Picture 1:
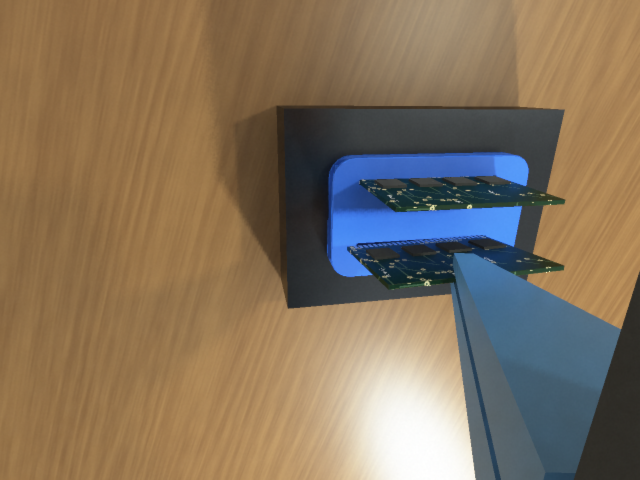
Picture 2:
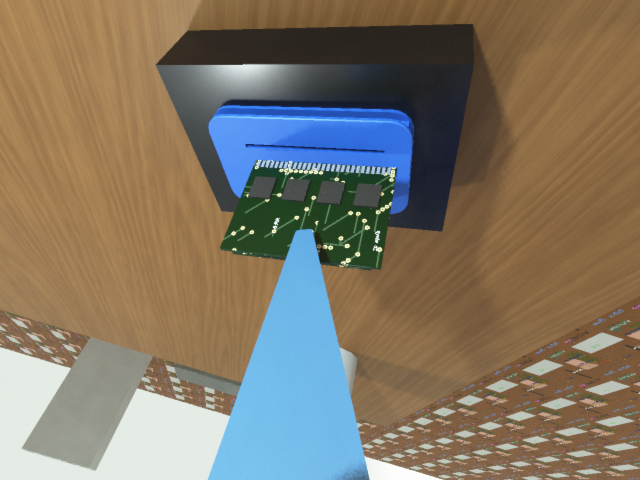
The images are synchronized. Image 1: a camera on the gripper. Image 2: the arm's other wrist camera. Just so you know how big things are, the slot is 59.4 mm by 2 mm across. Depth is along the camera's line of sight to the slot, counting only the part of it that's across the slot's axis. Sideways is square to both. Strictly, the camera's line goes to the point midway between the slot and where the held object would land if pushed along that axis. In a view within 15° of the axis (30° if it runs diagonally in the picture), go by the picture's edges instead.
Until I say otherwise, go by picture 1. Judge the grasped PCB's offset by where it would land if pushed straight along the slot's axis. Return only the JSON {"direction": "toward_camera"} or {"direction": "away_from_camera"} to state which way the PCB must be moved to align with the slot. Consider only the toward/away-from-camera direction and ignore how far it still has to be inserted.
{"direction": "away_from_camera"}
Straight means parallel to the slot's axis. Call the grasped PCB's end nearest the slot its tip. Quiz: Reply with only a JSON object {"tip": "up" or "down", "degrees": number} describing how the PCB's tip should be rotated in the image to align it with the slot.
{"tip": "up", "degrees": 6}
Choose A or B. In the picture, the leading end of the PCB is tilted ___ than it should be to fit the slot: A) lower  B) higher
A
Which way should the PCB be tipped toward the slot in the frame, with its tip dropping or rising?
rising
